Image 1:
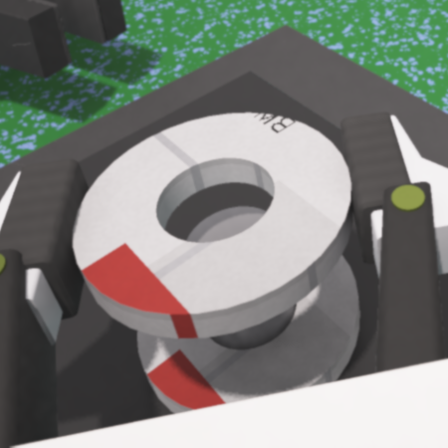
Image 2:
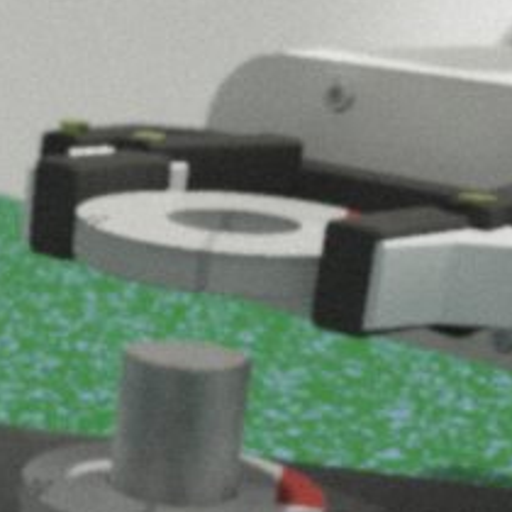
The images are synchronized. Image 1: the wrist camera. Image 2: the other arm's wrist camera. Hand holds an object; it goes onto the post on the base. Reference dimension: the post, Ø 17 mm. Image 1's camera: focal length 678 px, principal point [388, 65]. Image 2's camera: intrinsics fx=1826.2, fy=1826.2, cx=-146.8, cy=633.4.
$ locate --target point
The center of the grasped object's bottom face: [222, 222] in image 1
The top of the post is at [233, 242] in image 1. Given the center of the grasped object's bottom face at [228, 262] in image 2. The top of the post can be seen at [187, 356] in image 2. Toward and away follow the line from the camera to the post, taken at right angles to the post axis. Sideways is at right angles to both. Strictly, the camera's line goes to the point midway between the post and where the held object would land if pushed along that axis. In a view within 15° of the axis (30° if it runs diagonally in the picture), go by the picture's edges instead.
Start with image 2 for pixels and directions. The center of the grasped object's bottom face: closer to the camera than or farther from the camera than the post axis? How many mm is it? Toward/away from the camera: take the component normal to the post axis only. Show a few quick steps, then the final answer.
Image 2: bottom at [228, 262], post at [187, 356]
Image 1: bottom at [222, 222], post at [233, 242]
Let g be the gap along the axis, d the offset away from image 2's camera, and s the offset to the right in image 2
s ≈ 3.8 mm
In image 2 it looks 12.7 mm out along the axis: 0.97 g + 0.24 d = 12.7
In image 1 it looks 3.5 mm out along the axis: 0.68 g - 0.64 d - 0.36 s = 3.5
Solving: g = 11.9 mm, d = 5.0 mm
Answer: farther, 5.0 mm
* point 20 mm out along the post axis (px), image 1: [212, 157]
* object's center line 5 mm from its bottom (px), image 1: [216, 199]
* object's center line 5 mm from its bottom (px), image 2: [233, 224]
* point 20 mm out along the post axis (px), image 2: [206, 204]
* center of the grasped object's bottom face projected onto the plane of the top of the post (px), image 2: [217, 350]
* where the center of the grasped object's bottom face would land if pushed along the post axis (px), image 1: [235, 271]
